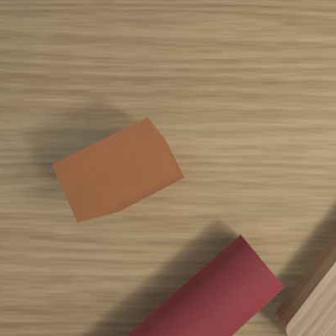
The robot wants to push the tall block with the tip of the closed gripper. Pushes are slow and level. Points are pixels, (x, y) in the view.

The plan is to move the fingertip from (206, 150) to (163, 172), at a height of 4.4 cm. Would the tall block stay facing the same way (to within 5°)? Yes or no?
No
